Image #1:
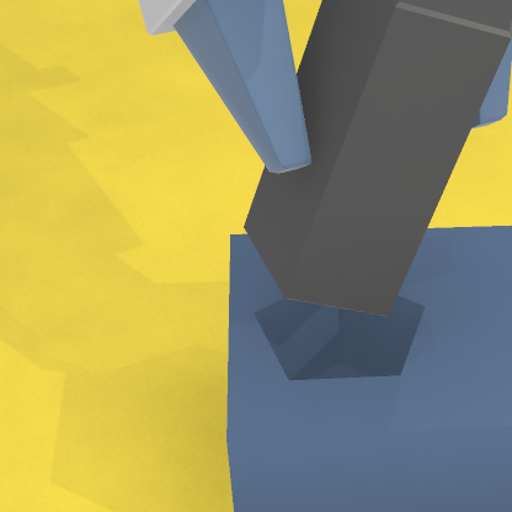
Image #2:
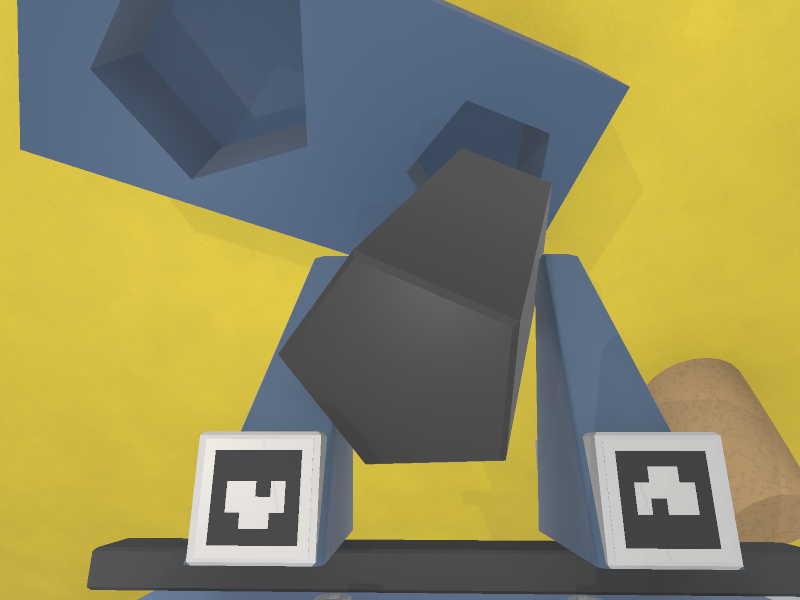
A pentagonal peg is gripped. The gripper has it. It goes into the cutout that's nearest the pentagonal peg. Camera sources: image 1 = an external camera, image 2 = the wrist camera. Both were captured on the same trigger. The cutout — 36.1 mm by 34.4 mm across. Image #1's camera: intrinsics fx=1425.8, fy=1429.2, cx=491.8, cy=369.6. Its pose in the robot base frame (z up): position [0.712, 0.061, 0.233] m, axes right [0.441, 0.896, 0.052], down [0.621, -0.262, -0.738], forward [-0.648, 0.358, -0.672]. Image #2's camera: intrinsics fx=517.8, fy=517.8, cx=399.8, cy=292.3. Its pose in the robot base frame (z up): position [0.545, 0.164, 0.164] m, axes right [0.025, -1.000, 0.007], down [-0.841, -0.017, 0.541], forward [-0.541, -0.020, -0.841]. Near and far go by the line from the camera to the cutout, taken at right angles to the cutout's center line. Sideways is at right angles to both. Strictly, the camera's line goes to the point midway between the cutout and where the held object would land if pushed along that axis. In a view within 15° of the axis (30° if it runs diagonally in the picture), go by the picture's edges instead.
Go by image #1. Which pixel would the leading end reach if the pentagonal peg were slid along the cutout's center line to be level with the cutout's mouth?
(328, 305)
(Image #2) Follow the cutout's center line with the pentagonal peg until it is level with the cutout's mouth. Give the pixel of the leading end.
(476, 204)
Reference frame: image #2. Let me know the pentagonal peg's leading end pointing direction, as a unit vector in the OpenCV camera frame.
[0.31, -0.43, 0.85]
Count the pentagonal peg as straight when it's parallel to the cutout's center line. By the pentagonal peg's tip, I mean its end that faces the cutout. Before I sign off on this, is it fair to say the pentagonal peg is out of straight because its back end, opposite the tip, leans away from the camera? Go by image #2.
No
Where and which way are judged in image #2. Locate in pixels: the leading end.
(483, 222)
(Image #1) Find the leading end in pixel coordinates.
(327, 263)
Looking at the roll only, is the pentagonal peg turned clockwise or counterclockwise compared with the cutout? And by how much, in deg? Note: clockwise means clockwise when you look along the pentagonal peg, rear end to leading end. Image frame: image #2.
Counterclockwise, 4°
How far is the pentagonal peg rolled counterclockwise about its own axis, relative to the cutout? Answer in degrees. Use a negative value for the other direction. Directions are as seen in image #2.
4
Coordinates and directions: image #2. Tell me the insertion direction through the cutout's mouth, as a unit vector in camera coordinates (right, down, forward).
[-0.01, -0.54, 0.84]
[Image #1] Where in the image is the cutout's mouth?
(341, 327)
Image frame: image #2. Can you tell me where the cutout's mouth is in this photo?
(481, 175)
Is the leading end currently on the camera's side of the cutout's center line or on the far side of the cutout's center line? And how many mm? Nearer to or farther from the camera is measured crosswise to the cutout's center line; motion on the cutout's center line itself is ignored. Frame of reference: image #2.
Far side, 7.0 mm
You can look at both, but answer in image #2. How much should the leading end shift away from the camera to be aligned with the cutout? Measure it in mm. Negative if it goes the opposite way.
-7.0
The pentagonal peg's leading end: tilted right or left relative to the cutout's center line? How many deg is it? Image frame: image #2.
Right, 14°
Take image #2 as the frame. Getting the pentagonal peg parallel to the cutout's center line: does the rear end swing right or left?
Right
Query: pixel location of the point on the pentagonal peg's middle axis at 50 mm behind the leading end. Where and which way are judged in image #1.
(409, 57)
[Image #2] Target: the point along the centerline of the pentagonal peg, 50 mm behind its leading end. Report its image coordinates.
(430, 319)
